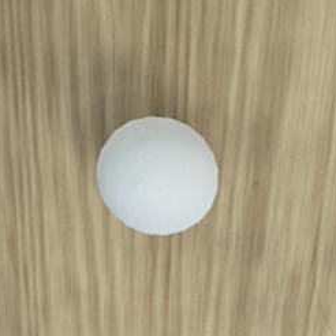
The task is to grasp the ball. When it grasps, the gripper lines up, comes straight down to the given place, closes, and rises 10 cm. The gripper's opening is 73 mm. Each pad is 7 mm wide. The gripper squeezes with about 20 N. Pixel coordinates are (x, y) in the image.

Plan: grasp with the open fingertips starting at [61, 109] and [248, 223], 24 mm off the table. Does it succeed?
Yes
